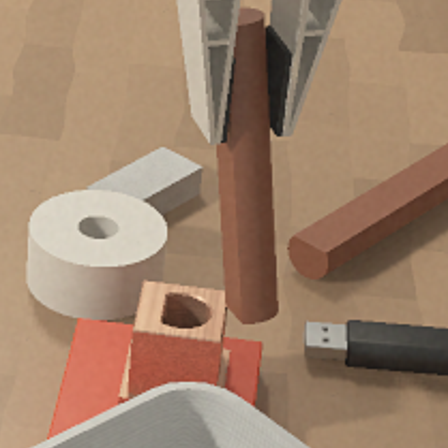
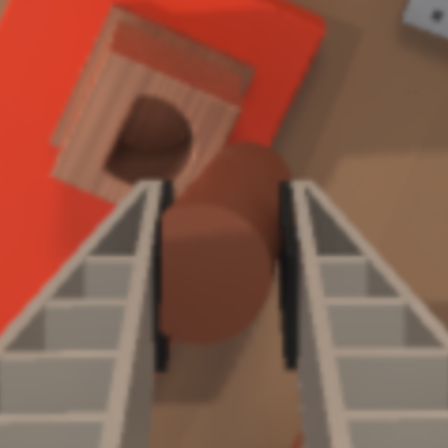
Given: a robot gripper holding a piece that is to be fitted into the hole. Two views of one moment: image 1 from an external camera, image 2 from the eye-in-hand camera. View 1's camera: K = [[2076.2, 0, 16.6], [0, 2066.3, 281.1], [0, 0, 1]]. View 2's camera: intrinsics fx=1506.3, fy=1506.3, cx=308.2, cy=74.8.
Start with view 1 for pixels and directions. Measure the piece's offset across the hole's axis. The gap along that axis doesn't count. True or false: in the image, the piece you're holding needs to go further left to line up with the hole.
True
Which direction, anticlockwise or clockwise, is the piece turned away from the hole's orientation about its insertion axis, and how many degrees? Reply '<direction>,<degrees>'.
anticlockwise,24.9
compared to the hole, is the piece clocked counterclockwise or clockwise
counterclockwise
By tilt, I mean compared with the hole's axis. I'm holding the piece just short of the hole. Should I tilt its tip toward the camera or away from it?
Away from the camera.
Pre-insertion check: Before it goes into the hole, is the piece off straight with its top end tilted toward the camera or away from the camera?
Its top end is tilted 10.1° away from the camera.
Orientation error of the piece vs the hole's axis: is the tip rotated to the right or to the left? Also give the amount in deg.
right, 8.9 degrees
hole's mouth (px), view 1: (181, 310)
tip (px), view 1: (249, 311)
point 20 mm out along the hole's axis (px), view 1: (187, 248)
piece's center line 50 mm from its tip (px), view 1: (240, 136)
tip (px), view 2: (246, 188)
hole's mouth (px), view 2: (145, 143)
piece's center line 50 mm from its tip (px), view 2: (223, 232)
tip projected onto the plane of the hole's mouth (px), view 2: (246, 184)
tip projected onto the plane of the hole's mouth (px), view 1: (248, 317)
